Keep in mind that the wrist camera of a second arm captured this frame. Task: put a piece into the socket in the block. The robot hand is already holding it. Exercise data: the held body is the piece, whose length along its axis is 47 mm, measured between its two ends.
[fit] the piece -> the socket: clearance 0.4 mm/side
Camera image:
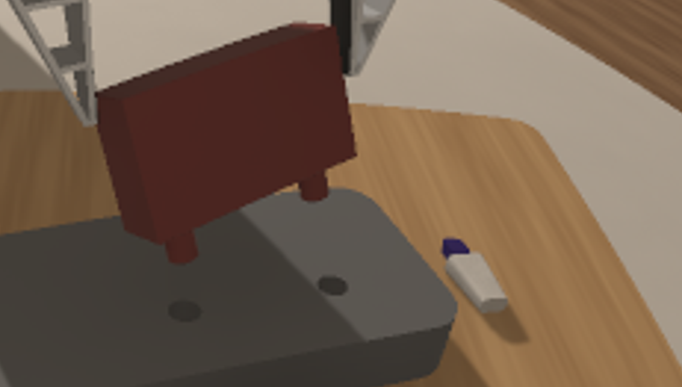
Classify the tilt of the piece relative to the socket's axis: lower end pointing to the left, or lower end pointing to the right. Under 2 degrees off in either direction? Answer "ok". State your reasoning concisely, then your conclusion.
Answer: Lower end at (252, 226)
30 mm back along its center line: (230, 119)
If it were straight, that would be at (266, 128)
The difference has a component of 38.1 px to the left
At about 4.05 px/mm, that's 38.1 / 4.05 = 9.4 mm
Its back end leans asin(9.4 / 30) = 18° that way, so its lower end points to the right
So: Right
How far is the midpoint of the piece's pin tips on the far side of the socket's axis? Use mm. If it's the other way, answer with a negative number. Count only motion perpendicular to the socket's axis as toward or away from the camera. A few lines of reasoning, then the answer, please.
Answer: Lower end at (252, 226), socket at (261, 297)
Gap along the axis ≈ 19.9 mm
Pushed straight in, it lands at (243, 284)
Its miss has a component of 9.9 px further from the camera
Scale that way ≈ 2.26 px/mm
Offset = 9.9 / 2.26 = 4.4 mm
So: 4.4
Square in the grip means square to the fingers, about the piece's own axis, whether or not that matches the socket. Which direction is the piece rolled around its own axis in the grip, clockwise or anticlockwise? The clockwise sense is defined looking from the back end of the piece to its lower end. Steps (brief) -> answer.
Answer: Across its lower end, its midline runs from (171, 264) to (325, 192)
Square in the fingers, that would run from (160, 257) to (338, 197)
So it's rolled about 14° anticlockwise
So: Anticlockwise
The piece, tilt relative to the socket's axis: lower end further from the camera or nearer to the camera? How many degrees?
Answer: 11 degrees nearer
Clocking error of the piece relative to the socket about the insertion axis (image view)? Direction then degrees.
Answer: CCW 15 deg
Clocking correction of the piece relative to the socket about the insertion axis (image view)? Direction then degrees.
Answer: CW 15 deg
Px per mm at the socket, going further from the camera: 2.3
